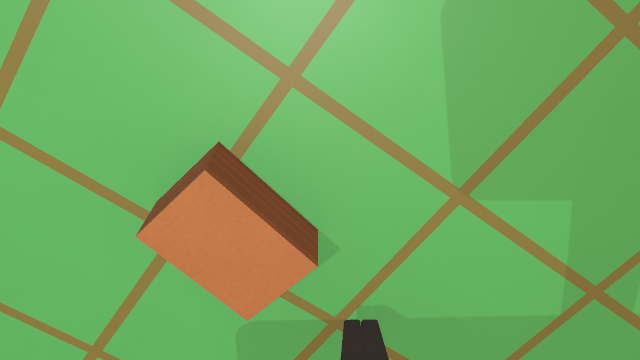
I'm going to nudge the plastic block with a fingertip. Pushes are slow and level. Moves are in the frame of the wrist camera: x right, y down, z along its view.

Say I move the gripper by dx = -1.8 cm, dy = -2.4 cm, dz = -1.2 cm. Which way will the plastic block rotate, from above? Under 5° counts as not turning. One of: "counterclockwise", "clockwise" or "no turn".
counterclockwise
